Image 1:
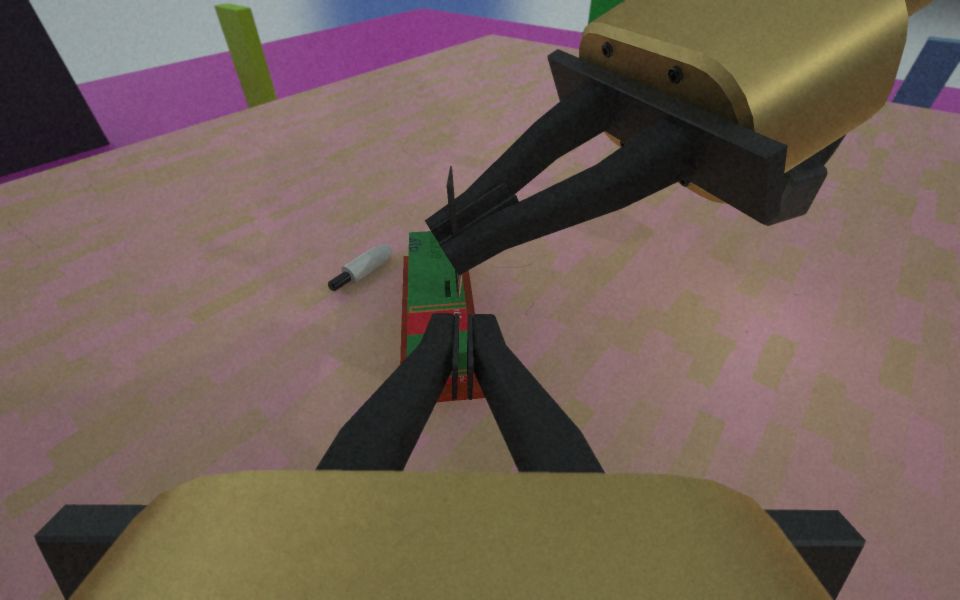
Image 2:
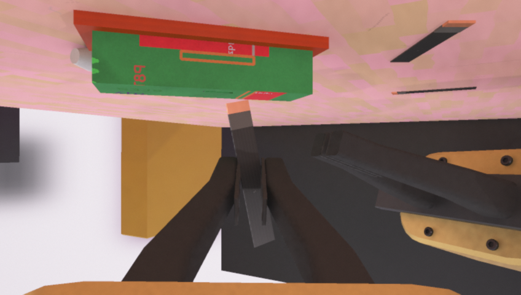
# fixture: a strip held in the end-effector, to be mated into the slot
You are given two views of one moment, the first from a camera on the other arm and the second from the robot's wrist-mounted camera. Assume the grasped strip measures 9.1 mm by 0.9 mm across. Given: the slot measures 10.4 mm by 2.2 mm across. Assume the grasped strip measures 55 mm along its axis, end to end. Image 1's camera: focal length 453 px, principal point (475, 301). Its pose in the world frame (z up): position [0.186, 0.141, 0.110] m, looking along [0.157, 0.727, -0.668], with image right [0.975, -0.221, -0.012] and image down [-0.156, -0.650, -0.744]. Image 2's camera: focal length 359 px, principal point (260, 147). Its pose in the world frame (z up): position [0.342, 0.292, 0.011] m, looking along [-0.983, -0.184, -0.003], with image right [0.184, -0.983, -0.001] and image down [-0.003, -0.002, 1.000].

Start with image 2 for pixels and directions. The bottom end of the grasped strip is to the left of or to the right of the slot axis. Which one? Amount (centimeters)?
0.64 cm right
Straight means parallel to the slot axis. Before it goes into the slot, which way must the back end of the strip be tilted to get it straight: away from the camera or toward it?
The back end must be tilted 5° toward the camera.
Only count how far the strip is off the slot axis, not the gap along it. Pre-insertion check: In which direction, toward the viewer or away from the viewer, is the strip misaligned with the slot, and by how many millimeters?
Toward the viewer, 3.3 mm
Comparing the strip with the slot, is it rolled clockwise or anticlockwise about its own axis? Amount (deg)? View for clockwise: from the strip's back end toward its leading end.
11 degrees clockwise
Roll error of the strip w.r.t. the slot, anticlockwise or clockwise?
clockwise
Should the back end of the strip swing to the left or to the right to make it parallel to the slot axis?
left
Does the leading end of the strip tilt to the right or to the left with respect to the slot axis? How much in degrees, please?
11 degrees left
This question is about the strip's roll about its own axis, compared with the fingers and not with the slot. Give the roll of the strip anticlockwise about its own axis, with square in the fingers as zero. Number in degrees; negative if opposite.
-28
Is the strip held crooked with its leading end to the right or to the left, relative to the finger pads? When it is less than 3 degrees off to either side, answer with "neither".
left
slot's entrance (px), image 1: (447, 288)
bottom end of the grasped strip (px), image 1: (459, 288)
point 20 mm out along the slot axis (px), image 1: (445, 248)
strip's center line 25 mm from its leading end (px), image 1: (455, 245)
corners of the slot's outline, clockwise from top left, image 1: (444, 280), (449, 280), (451, 296), (445, 296)
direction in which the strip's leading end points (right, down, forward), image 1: [0.03, 0.59, 0.81]
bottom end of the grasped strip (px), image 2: (237, 101)
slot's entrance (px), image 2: (219, 92)
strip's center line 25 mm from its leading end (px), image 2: (249, 167)
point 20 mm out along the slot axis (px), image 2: (219, 144)
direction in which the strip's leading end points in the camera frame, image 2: [-0.19, -0.98, -0.10]
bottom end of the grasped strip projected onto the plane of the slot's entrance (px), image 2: (237, 91)
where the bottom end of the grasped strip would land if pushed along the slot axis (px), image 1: (460, 296)
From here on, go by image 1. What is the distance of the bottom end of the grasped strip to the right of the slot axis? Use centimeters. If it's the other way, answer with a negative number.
0.48
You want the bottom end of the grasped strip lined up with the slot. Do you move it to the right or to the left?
left
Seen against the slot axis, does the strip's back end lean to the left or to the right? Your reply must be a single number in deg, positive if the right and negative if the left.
-2
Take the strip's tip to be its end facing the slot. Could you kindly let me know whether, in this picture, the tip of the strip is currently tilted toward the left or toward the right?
The tip is tilted toward the right.
